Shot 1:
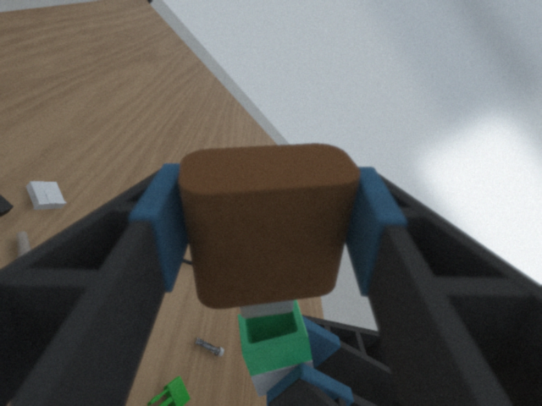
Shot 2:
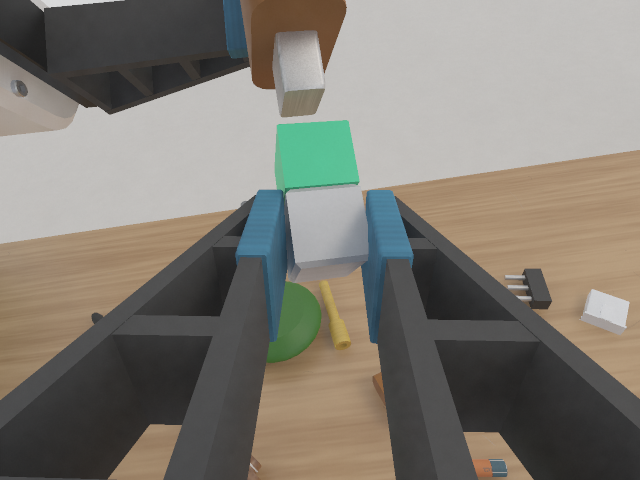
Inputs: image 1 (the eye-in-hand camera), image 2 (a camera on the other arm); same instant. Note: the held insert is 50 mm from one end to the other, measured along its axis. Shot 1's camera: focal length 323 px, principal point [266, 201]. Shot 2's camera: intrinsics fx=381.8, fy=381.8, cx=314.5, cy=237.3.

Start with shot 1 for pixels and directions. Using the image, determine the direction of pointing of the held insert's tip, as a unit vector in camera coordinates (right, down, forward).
[-0.02, 0.82, 0.58]
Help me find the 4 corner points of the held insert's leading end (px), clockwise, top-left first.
[239, 294], [285, 288], [292, 312], [242, 318]
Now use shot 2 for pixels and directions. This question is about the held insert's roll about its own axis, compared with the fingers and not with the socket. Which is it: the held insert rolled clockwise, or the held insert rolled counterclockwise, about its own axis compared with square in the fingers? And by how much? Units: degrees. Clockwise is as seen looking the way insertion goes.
11 degrees counterclockwise
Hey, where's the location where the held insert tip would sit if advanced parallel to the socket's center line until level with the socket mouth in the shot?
[308, 146]
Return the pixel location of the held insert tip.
[301, 104]
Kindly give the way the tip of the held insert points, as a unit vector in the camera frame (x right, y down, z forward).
[0.15, 0.99, -0.05]
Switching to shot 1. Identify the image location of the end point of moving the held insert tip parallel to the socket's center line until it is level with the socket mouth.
[270, 324]
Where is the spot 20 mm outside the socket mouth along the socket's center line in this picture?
[260, 285]
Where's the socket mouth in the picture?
[270, 324]
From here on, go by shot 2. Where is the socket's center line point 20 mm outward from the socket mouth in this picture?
[296, 74]
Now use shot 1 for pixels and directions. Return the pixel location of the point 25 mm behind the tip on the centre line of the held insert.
[266, 245]
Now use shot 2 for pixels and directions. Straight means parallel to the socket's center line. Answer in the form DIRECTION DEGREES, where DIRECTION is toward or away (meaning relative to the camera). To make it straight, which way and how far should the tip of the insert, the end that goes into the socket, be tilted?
toward 11
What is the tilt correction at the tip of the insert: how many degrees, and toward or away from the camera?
11° toward the camera
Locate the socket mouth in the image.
[307, 146]
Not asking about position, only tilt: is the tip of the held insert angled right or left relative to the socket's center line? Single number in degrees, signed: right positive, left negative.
0
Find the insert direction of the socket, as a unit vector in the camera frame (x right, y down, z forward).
[0.14, 0.96, -0.24]
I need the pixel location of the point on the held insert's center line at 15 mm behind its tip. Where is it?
[292, 45]
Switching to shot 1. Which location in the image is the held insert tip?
[265, 303]
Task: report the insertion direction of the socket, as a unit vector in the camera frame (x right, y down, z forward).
[0.17, 0.81, 0.57]
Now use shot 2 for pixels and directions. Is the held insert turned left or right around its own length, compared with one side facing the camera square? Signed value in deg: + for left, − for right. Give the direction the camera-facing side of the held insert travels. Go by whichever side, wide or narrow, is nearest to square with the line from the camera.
-10
